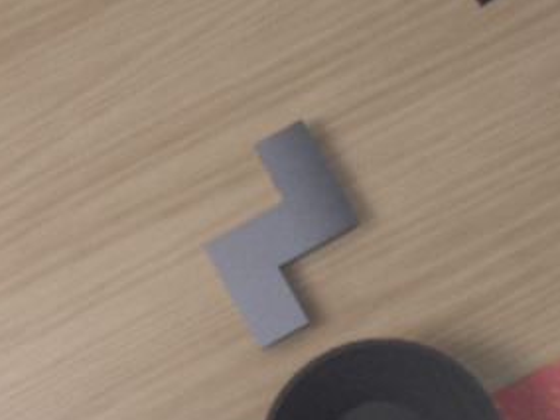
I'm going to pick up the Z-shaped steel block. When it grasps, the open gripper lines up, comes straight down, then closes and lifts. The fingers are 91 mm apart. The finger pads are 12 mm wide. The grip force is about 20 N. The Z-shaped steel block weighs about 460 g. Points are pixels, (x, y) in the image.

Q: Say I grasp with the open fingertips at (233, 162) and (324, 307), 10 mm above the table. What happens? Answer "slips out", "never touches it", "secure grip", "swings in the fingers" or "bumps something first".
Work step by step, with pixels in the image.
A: Way in: clear.
The fingers overlap it by 4 mm from their tips.
Width at the pads: 29 mm
Once gripped, the pads press on it head-on.
Weight: about 460 g
Center of mass: (281, 236), 1 mm horizontally from the middle of where it's gripped
The pads can hold that.
Answer: secure grip
